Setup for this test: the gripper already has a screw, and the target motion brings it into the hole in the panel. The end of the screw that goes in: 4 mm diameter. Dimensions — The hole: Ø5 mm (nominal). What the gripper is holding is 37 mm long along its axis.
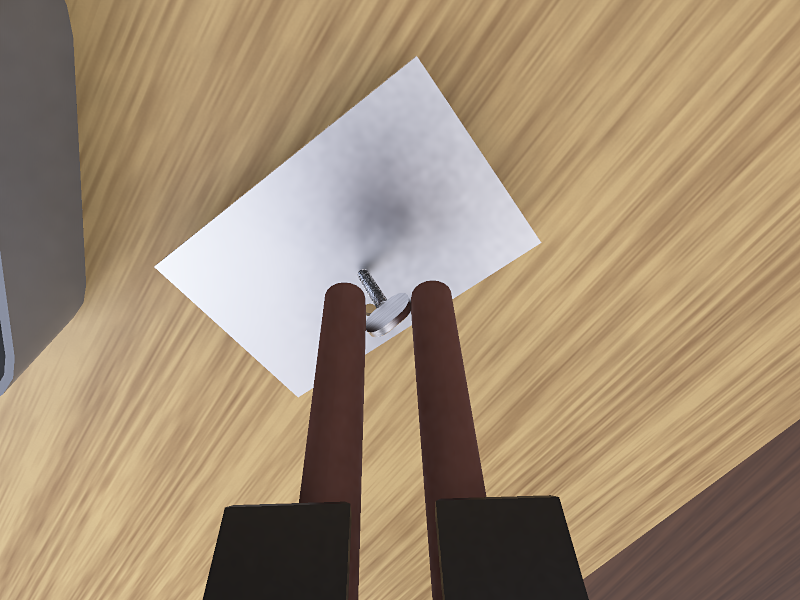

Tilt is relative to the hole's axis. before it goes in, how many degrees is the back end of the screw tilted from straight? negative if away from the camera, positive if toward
+7°
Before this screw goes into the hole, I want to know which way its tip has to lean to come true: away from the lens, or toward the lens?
Toward the lens
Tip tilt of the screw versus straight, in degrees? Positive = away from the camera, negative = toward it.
+7°
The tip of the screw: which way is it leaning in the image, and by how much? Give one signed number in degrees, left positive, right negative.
14°
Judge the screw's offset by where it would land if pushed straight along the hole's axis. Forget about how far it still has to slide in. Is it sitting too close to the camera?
Yes
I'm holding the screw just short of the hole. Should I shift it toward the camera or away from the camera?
I should shift it away from the camera.
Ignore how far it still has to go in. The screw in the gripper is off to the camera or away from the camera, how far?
To the camera, 14 mm.
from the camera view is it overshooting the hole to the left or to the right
to the left
